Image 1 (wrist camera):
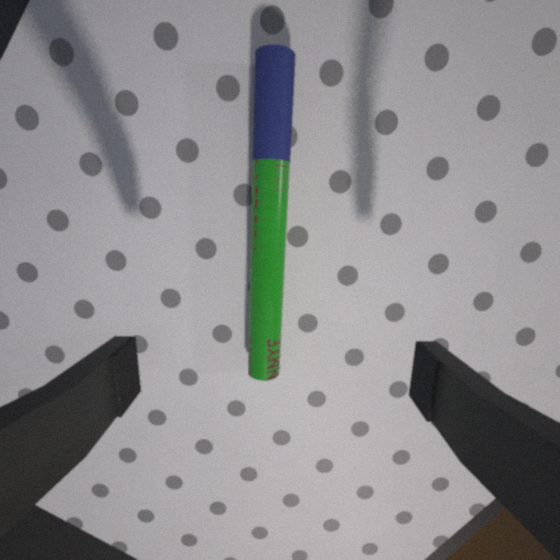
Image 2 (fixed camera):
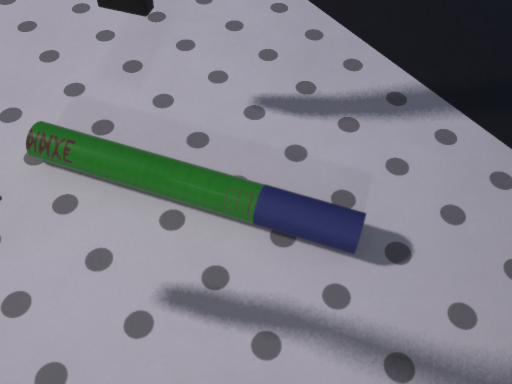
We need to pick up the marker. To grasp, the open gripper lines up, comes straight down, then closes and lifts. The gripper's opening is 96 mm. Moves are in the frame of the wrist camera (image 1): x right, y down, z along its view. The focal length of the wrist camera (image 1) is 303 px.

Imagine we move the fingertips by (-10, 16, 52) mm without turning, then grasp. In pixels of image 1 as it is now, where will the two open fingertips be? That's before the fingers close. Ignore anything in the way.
(167, 366) and (350, 369)

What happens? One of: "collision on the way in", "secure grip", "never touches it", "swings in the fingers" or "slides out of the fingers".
secure grip

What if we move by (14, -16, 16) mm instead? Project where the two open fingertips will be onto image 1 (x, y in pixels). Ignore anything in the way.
(192, 313) and (428, 317)

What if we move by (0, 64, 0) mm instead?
(139, 546) and (411, 549)

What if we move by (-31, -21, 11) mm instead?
(72, 302) and (320, 306)
